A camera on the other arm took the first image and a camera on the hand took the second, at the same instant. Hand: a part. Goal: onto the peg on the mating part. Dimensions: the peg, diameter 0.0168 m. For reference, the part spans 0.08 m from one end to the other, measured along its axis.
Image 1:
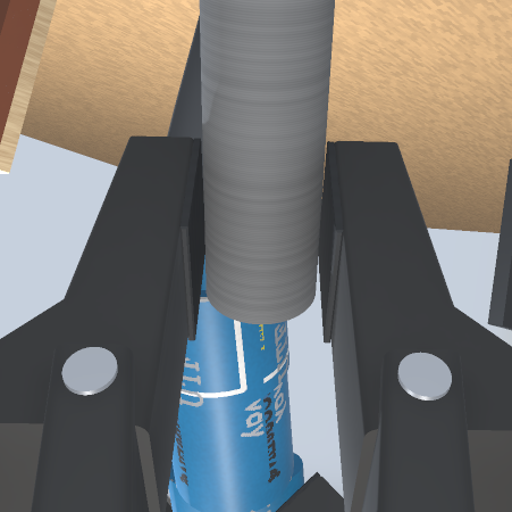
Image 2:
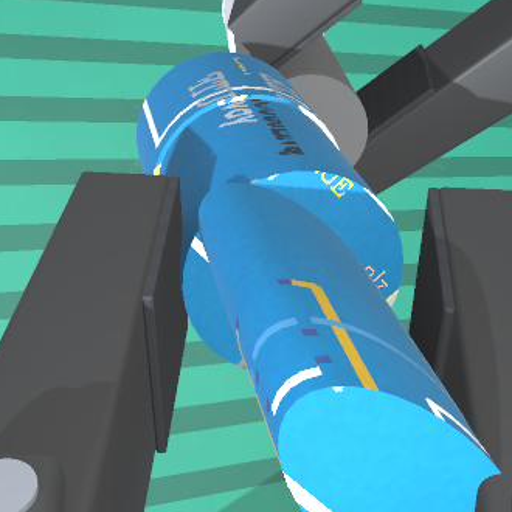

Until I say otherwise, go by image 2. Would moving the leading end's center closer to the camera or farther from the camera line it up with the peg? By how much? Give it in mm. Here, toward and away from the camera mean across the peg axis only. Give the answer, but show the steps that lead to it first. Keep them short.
Image 2: leading end at (222, 135), peg at (310, 131)
Image 1: leading end at (210, 260), peg at (261, 288)
Let g be the gap along the axis, d the offset away from image 2's camera, and s the offset to the right in image 2
s ≈ -12.2 mm
In image 2 it looks -3.8 mm out along the axis: 0.33 g + 0.94 d + 0.13 s = -3.8
In image 1 it looks -4.4 mm out along the axis: 0.79 g - 0.29 d + 0.54 s = -4.4
Solving: g = 1.7 mm, d = -2.9 mm
Answer: farther, 2.9 mm

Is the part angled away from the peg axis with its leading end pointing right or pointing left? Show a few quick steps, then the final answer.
Leading end at (222, 135)
50 mm back along its center line: (309, 302)
If it were straight, that would be at (239, 303)
The difference has a component of 68.0 px right
At about 10.69 px/mm, that's 68.0 / 10.69 = 6.4 mm
Its back end leans asin(6.4 / 50) = 7° that way, so its leading end points left
Answer: left

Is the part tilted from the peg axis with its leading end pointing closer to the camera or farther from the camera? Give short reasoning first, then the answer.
If it were straight, the part would be seen about 18° from end-on
It's seen about 21° from end-on
Its back end leans 21 - 18 = 3° farther from the camera, so its leading end points closer to the camera
Answer: closer
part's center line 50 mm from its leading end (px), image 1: (237, 488)
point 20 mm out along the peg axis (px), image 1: (259, 385)
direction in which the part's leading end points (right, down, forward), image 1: [-0.06, -0.92, -0.38]
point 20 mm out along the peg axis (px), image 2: (328, 181)
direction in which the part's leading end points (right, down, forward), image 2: [-0.27, -0.40, 0.87]
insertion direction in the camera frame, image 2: [-0.14, -0.41, 0.90]
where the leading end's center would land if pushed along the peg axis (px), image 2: (222, 131)
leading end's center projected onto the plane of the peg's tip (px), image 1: (210, 252)
